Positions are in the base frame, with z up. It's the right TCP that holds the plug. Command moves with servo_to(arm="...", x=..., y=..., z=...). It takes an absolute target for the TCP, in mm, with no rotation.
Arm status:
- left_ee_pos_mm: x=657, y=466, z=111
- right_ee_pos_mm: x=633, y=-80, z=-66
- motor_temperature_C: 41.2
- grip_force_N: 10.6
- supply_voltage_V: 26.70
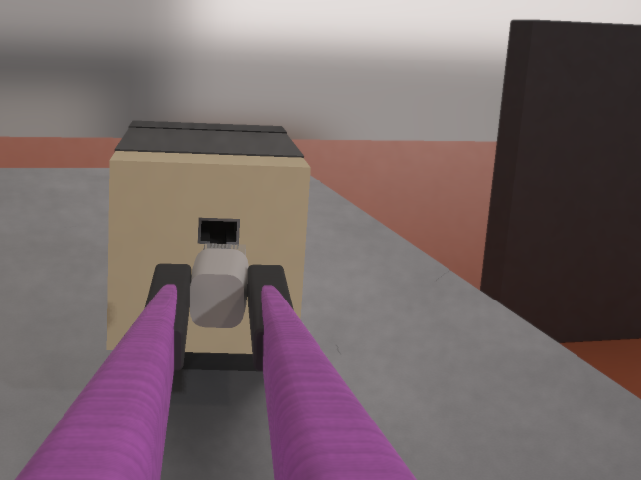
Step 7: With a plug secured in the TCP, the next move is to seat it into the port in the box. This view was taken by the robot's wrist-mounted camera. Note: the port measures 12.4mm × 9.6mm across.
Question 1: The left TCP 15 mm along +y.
servo_to(arm="left", x=657, y=481, z=111)
